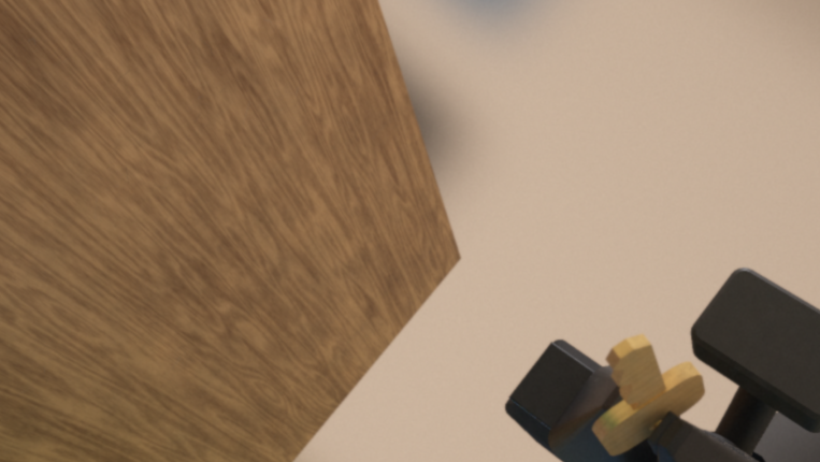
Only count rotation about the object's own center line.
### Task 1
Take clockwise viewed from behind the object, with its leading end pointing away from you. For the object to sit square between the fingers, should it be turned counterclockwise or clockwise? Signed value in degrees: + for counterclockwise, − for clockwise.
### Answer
-19

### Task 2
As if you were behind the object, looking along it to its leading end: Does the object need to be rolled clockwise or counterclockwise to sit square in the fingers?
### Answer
clockwise
